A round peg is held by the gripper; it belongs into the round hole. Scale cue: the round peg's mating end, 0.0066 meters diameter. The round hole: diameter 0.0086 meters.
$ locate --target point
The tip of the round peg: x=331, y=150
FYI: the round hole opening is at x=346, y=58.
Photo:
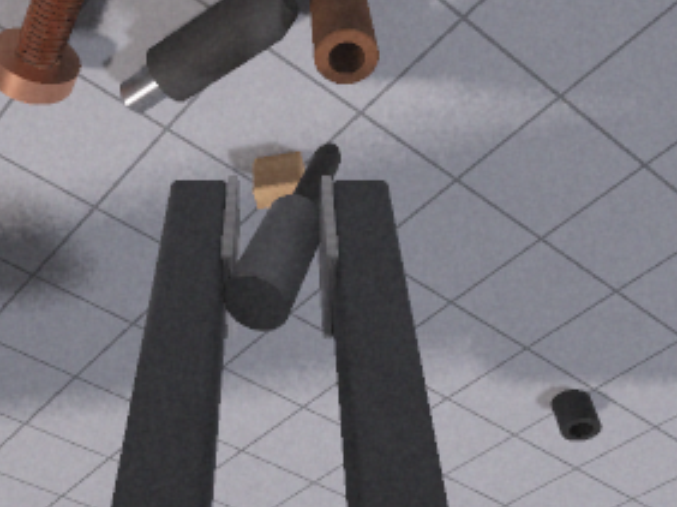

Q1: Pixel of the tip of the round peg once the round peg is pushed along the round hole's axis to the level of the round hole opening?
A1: x=330, y=135
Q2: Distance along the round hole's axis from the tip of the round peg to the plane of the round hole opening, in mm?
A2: 5.6 mm
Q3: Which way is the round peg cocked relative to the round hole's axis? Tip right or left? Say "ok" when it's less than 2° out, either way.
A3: Right
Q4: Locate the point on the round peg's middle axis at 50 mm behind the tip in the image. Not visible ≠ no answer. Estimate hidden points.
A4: x=270, y=272
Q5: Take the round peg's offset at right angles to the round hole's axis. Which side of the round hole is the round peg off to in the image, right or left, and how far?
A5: Left, 6.1 mm
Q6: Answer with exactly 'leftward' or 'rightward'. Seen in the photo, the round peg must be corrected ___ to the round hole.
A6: rightward
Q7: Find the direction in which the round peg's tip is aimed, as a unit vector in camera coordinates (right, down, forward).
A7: [0.28, -0.35, 0.89]
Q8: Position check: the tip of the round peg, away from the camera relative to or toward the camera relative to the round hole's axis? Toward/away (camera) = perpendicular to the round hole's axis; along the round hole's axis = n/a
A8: Away
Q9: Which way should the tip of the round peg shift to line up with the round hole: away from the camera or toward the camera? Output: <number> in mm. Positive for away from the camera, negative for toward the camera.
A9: -21.9
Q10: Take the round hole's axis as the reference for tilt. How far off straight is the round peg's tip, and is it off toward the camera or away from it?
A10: 14°, away from the camera
